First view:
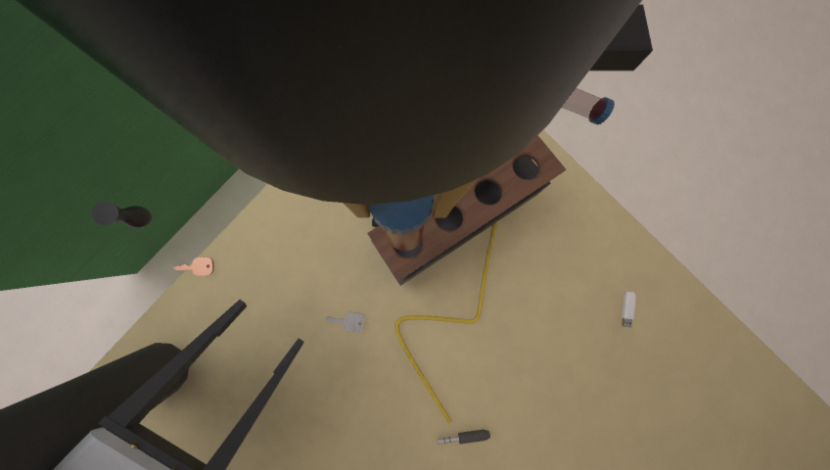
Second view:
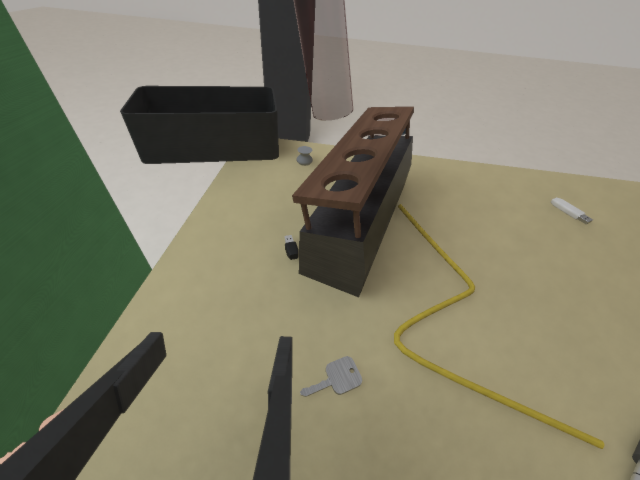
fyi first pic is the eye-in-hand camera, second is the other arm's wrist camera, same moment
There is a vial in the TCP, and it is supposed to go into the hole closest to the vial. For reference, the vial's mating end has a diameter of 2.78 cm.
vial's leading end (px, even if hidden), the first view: (405, 233)
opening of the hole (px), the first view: (408, 243)
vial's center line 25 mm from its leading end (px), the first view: (404, 225)
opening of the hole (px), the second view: (340, 180)
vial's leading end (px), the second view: (333, 113)
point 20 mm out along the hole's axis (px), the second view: (338, 157)
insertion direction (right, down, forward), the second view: [0.15, 0.75, 0.64]
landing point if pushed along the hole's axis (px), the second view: (341, 182)
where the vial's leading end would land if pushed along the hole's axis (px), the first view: (406, 246)

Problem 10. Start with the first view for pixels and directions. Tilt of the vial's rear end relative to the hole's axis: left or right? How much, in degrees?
1 degree left

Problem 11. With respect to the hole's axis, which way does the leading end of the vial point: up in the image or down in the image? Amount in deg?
0 degrees

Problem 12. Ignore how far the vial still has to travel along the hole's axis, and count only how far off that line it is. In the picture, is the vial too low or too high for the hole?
It's too low in the picture.

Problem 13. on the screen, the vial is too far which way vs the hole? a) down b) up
a

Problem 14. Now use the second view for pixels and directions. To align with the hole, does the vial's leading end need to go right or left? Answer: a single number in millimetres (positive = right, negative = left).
0

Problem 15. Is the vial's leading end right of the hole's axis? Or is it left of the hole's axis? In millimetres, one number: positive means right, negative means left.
0
